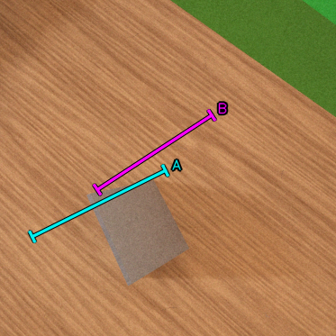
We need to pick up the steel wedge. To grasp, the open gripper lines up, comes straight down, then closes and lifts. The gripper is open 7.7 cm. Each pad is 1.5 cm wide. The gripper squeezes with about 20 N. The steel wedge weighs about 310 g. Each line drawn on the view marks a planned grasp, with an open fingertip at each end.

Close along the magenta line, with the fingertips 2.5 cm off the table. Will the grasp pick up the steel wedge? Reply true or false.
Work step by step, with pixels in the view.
Open fingertips: [97, 189] and [211, 115]
Way in: a finger hits the steel wedge at [92, 200].
Answer: false
